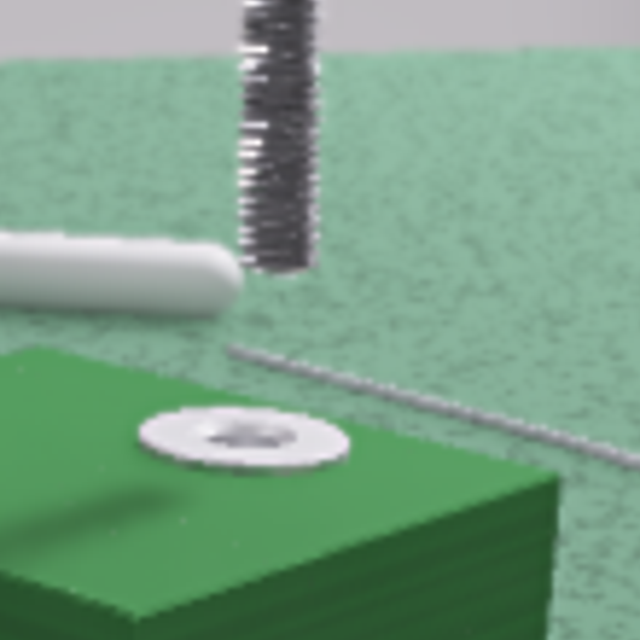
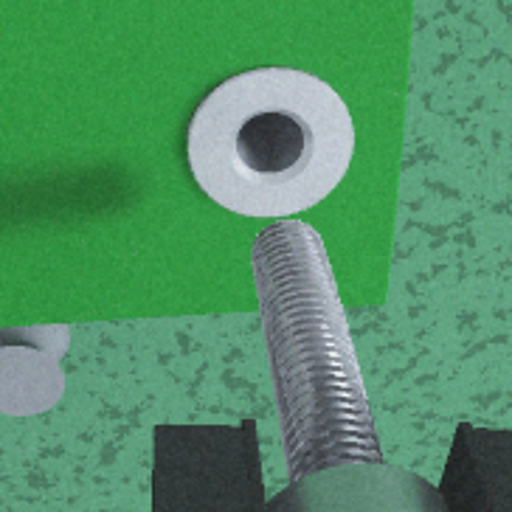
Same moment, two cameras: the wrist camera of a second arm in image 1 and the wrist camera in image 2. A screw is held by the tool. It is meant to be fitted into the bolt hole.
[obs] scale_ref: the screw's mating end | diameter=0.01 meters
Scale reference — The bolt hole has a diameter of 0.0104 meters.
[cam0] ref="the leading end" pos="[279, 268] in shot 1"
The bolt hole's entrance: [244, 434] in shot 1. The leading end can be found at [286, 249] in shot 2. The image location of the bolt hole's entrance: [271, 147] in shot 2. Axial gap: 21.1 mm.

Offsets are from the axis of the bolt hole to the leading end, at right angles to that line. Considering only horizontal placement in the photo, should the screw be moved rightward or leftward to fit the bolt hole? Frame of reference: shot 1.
It should be moved leftward.

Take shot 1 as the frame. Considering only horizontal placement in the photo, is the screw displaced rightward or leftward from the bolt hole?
It's displaced rightward.

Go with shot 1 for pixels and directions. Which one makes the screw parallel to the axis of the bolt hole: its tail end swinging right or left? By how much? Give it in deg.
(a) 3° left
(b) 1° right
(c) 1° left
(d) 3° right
d

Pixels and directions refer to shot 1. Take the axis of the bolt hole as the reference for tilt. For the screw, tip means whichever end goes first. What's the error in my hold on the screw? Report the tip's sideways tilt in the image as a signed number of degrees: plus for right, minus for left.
3°

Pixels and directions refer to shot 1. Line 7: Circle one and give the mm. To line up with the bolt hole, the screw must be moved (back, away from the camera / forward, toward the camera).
Back, away from the camera, 3.4 mm
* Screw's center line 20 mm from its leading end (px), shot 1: [280, 94]
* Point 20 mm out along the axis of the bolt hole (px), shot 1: [252, 270]
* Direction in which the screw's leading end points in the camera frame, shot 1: [-0.01, 0.94, 0.34]
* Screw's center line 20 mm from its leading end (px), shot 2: [307, 338]
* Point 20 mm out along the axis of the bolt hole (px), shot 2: [291, 216]
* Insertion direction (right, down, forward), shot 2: [-0.01, -0.68, 0.73]
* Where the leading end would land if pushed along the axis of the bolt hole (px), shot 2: [266, 173]
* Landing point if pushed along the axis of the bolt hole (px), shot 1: [269, 442]
